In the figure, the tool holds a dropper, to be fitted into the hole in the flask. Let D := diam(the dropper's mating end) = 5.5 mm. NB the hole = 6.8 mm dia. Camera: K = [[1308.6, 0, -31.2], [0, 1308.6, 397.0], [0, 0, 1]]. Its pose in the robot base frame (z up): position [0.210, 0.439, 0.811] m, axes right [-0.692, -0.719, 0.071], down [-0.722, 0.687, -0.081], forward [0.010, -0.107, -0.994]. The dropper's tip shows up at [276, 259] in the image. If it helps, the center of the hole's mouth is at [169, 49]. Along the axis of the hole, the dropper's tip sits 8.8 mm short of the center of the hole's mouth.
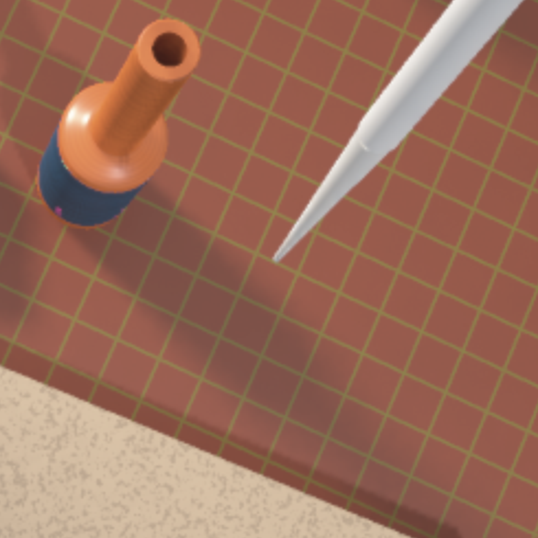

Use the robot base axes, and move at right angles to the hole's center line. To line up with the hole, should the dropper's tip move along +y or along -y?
-y
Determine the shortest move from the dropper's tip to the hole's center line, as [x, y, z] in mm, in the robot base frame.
[41.6, -16.4, 0.0]
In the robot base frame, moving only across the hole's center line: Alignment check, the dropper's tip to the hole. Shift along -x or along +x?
+x
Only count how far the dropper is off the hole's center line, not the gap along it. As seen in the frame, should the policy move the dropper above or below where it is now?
Above
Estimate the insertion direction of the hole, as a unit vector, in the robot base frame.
[0.00, 0.00, -1.00]
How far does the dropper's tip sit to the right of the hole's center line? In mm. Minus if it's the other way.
17.0
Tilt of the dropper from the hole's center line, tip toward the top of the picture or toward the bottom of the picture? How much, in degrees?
Down, 9 degrees
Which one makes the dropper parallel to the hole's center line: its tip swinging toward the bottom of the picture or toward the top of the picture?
Up
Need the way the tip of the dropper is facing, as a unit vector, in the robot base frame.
[-0.13, 0.09, -0.99]
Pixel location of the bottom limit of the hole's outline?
[169, 67]
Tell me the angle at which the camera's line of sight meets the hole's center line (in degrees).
23 degrees
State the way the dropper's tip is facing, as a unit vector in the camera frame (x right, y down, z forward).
[-0.04, 0.23, 0.97]
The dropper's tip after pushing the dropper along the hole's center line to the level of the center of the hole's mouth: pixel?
[262, 267]
